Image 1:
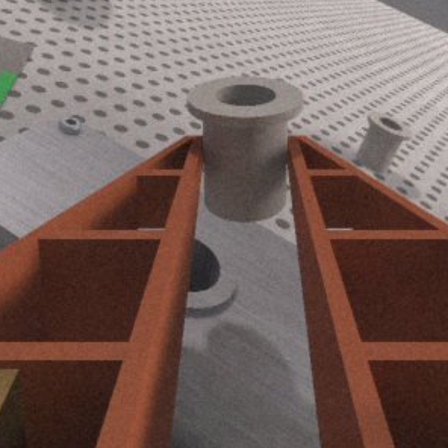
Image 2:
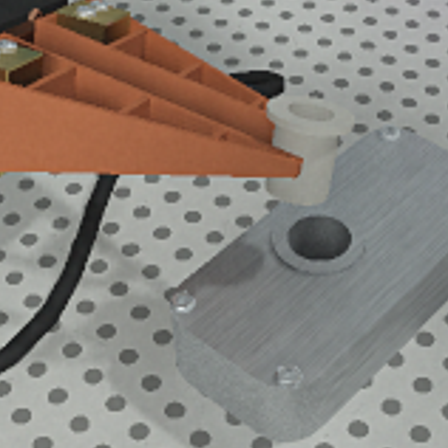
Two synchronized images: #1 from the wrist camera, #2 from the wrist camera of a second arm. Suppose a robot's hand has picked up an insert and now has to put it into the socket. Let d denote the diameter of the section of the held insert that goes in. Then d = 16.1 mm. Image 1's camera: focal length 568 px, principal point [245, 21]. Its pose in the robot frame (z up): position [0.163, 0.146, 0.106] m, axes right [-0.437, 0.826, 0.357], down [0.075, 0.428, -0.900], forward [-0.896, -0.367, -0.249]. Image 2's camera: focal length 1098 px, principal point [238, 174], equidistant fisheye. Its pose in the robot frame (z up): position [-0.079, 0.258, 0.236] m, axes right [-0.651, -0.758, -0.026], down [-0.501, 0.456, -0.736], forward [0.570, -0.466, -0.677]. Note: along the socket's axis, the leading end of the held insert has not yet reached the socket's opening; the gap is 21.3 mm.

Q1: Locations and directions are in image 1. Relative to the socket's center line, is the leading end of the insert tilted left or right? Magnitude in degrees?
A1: Right, 21.0 deg
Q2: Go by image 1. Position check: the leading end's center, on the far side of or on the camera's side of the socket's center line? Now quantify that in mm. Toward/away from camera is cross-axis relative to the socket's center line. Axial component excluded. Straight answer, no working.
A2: Camera's side, 3.4 mm
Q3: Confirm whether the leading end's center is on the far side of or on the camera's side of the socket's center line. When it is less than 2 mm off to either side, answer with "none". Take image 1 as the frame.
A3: Camera's side
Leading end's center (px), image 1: [245, 198]
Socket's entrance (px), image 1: [182, 260]
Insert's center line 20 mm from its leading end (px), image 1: [245, 102]
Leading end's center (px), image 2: [296, 190]
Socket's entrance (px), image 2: [319, 237]
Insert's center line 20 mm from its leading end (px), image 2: [310, 117]
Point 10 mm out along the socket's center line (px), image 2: [320, 211]
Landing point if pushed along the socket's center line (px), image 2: [295, 248]
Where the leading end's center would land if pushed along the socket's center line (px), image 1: [208, 284]
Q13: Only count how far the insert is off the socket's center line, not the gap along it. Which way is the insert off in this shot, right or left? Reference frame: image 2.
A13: It's off to the left.
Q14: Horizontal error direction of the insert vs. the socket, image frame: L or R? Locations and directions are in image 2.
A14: L
